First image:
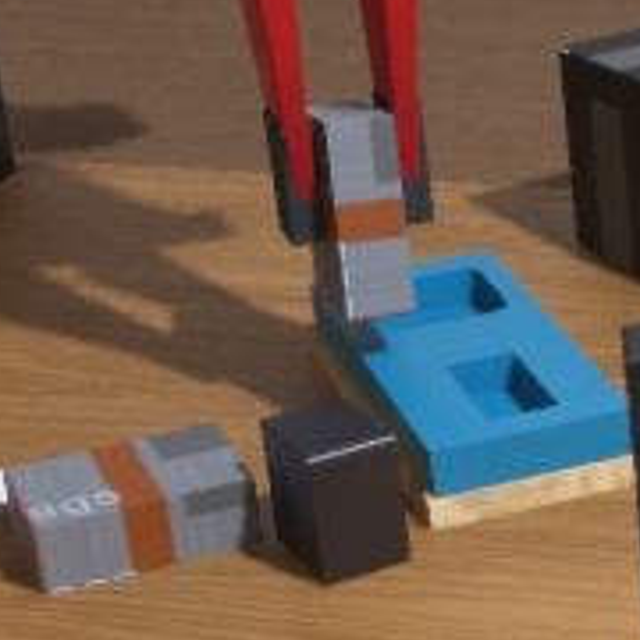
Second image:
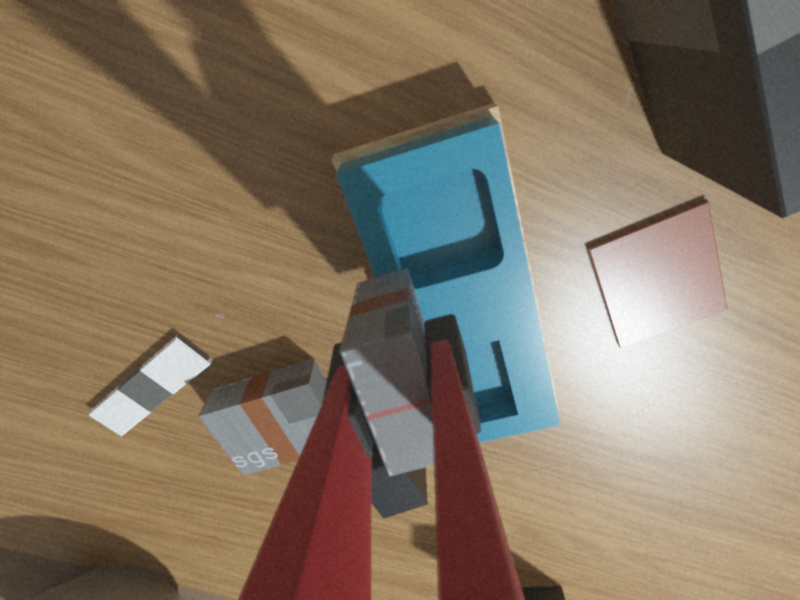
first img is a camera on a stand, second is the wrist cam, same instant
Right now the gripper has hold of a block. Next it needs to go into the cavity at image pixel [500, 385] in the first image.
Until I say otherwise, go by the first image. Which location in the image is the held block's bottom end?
(365, 305)
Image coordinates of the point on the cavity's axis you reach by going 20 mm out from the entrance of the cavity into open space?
(491, 305)
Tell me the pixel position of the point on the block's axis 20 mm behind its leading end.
(356, 223)
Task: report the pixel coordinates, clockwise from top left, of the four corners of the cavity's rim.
(444, 365), (513, 351), (559, 405), (487, 420)
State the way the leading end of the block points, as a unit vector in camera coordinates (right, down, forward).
[0.06, 0.97, 0.24]
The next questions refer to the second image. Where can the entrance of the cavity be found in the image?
(486, 384)
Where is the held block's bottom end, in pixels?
(399, 325)
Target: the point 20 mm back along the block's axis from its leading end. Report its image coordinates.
(399, 354)
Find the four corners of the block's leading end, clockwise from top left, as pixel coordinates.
(359, 283), (406, 269), (437, 365), (392, 377)
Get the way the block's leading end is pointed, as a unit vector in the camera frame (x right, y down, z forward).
[0.00, -0.34, 0.94]
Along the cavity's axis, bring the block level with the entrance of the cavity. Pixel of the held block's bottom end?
(399, 309)
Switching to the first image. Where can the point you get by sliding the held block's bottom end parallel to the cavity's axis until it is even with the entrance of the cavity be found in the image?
(371, 344)
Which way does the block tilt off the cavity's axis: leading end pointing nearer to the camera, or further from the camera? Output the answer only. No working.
nearer
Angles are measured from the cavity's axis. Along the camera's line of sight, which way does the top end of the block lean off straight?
Away from the camera
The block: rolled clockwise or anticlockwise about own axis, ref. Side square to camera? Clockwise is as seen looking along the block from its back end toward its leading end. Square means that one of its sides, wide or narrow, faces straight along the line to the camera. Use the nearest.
anticlockwise
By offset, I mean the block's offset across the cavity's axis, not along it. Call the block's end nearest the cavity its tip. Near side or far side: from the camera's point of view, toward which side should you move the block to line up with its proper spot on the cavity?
Near side
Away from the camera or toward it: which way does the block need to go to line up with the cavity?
toward
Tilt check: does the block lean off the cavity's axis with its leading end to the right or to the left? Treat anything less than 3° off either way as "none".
none
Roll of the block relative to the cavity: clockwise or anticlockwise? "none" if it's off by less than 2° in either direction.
none
